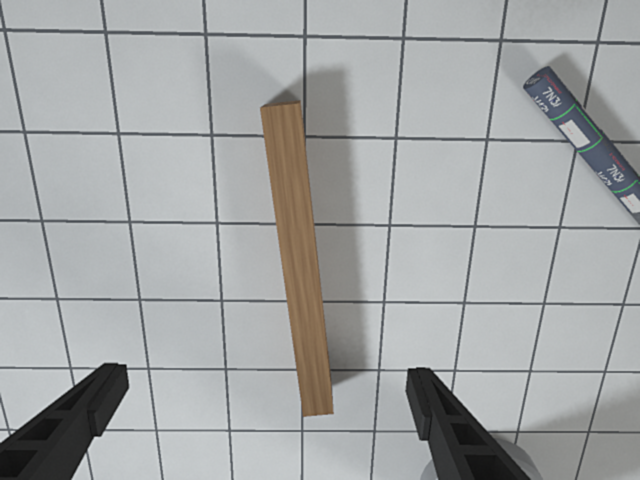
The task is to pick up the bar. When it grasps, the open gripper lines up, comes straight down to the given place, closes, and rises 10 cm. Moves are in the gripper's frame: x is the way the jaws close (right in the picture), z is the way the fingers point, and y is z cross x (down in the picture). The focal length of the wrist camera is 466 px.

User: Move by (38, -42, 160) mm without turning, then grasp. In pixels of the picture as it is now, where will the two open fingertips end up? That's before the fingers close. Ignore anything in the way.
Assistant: (296, 135) and (426, 139)

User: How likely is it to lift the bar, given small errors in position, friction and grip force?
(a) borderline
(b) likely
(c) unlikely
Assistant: c
